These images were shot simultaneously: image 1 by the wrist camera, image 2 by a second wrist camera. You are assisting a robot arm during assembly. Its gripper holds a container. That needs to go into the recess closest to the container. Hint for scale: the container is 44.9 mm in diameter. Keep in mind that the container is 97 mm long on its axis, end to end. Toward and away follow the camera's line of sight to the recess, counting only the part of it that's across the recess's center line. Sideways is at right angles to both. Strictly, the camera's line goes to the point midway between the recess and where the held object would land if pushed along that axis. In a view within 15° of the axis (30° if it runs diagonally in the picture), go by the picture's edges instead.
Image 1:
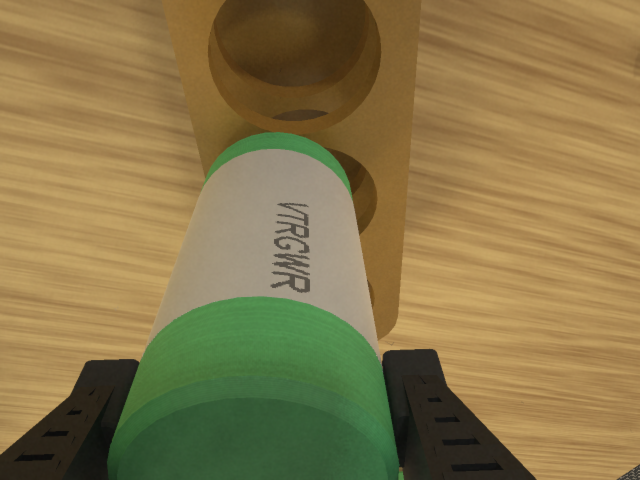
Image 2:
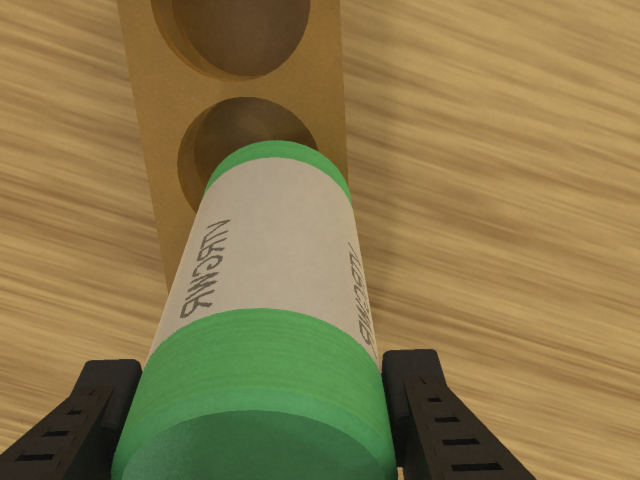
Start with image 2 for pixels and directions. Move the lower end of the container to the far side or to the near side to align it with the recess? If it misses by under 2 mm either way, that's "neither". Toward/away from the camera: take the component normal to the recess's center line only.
Near side
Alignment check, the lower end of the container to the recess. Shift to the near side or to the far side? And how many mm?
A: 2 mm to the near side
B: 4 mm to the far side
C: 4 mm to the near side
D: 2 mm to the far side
C
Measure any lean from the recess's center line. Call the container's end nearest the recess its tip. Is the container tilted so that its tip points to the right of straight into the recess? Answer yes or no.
no
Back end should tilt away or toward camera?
toward
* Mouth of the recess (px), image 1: (308, 205)
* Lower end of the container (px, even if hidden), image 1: (278, 200)
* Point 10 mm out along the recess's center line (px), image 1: (310, 225)
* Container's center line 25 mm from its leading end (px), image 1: (274, 243)
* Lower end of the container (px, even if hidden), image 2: (278, 207)
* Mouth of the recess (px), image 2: (249, 171)
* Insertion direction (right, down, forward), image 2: [0.02, -0.34, 0.94]
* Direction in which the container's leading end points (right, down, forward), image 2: [-0.03, -0.52, 0.85]
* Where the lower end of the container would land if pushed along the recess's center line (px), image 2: (280, 199)
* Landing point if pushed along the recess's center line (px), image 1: (277, 184)
